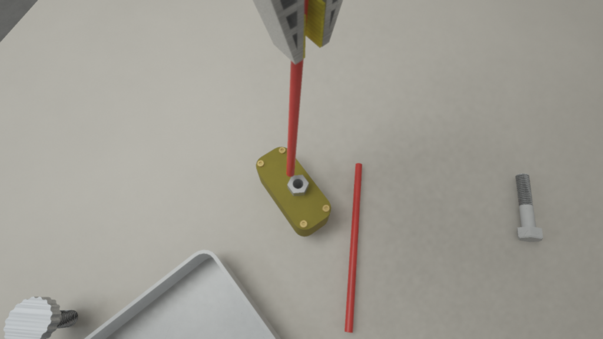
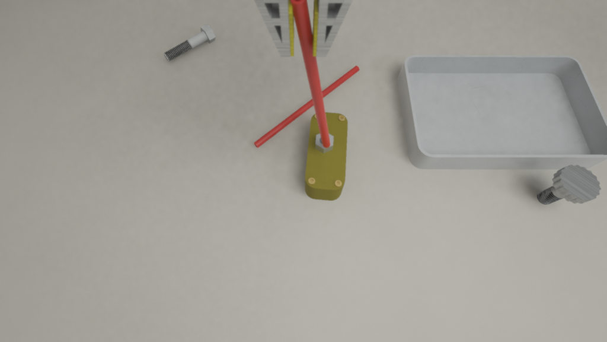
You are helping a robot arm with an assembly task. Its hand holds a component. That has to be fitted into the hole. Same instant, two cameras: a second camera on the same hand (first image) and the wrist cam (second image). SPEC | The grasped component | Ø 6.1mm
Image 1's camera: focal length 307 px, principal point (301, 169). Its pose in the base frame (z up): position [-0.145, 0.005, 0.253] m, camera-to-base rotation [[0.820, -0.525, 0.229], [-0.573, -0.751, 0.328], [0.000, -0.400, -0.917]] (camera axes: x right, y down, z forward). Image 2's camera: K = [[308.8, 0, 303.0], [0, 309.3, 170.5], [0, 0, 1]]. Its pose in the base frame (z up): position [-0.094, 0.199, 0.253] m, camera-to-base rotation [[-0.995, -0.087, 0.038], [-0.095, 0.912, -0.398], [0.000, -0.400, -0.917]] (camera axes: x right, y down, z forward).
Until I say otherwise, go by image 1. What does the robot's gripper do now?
Swing the component's back end 4 deg left and 9 deg towards the camera, pivoting on its lower end. Shift the component 5.3 mm right and 5.8 mm towards the camera. Then slide it straight in.
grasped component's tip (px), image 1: (290, 173)
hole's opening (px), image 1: (298, 183)
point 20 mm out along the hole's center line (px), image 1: (297, 173)
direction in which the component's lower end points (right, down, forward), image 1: [-0.06, 0.54, 0.84]
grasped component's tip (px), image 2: (326, 144)
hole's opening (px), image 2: (324, 140)
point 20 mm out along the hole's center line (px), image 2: (326, 126)
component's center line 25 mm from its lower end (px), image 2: (323, 129)
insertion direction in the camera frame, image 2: [0.00, 0.40, 0.92]
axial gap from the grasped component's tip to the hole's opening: 7.5 mm
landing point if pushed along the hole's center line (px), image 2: (325, 148)
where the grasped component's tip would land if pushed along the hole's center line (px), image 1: (290, 177)
